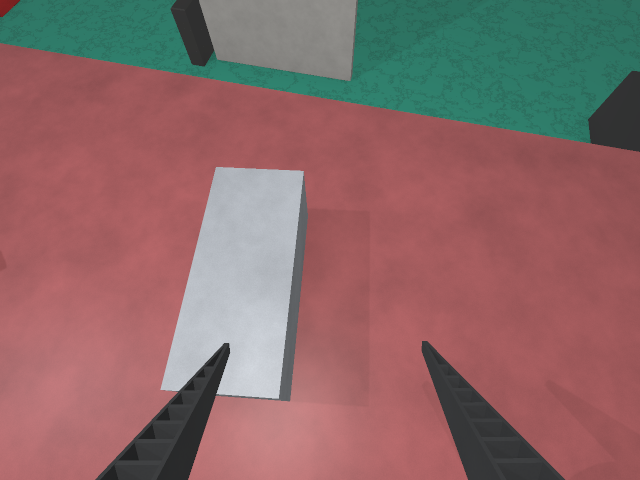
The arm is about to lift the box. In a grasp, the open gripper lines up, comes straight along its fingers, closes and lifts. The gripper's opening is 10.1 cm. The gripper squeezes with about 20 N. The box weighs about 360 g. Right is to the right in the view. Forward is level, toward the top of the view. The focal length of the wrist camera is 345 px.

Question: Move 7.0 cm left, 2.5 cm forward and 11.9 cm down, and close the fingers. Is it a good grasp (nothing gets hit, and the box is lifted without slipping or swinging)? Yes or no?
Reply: Yes
